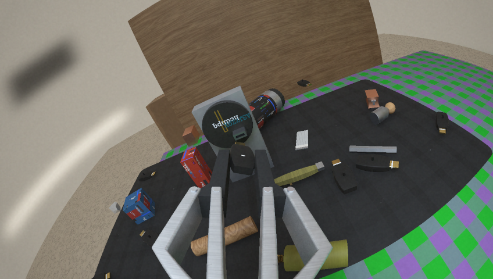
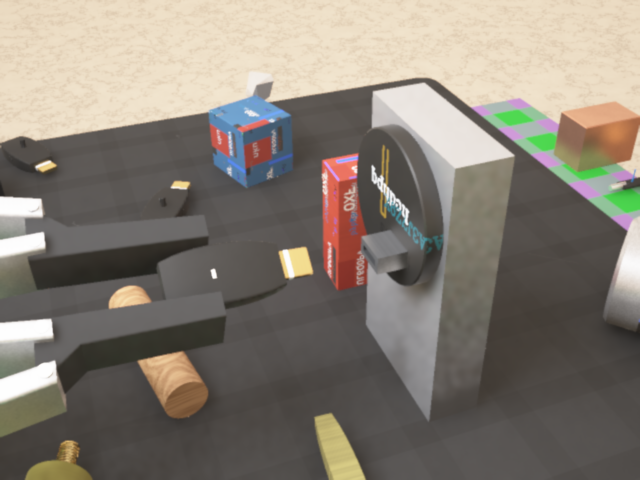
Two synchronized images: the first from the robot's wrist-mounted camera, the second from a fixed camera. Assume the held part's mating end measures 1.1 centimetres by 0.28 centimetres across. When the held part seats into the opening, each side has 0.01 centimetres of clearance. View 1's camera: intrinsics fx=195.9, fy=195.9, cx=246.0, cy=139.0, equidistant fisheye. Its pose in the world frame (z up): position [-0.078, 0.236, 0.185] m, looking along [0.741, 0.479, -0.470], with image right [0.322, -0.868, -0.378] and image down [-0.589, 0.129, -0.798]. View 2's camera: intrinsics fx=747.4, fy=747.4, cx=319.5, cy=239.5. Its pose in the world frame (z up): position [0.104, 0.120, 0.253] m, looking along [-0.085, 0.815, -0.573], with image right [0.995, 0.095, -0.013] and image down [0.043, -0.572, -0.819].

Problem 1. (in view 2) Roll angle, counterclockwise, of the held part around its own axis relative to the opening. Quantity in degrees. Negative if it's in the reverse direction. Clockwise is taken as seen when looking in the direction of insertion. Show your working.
Across its tip, its midline runs from [305, 248] to [312, 274]
Matched to the opening, that would run from [303, 253] to [313, 268]
So it's rolled about 37° clockwise
Answer: -37

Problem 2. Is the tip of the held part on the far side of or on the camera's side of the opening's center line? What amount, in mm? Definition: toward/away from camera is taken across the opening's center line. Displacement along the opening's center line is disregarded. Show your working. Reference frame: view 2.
View 2: tip at [308, 261], opening at [369, 255]
View 1: tip at [239, 143], opening at [240, 135]
Let g be the gap along the axis, d the offset away from view 2's camera, and s the offset downward in view 2
s ≈ -3.2 mm
In view 2 it looks 22.8 mm out along the axis: 0.94 g + 0.34 d = 22.8
In view 1 it looks -1.4 mm across the axis (right is positive): -0.58 d + 0.81 s = -1.4
Solving: g = 25.0 mm, d = -2.1 mm
Answer: camera's side, 2.1 mm

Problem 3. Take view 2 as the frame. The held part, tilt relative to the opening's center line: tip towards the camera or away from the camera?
away

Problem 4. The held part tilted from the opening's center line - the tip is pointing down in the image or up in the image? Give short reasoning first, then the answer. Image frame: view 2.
Tip at [308, 261]
50 mm back along its center line: [177, 284]
If it were straight, that would be at [178, 291]
The difference has a component of 7.4 px up in the image
At about 2.79 px/mm, that's 7.4 / 2.79 = 2.7 mm
Its tail end leans asin(2.7 / 50) = 3° that way, so its tip points down in the image
Answer: down

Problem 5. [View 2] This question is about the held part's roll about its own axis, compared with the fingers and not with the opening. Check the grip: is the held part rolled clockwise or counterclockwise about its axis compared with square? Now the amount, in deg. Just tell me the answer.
clockwise, 13 deg
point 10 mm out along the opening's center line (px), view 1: [240, 139]
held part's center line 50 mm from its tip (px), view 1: [242, 167]
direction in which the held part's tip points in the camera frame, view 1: [-0.08, -0.39, 0.92]
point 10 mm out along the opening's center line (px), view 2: [345, 261]
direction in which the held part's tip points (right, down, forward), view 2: [0.93, -0.15, 0.35]
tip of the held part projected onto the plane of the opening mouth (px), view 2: [369, 247]
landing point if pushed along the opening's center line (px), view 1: [238, 133]
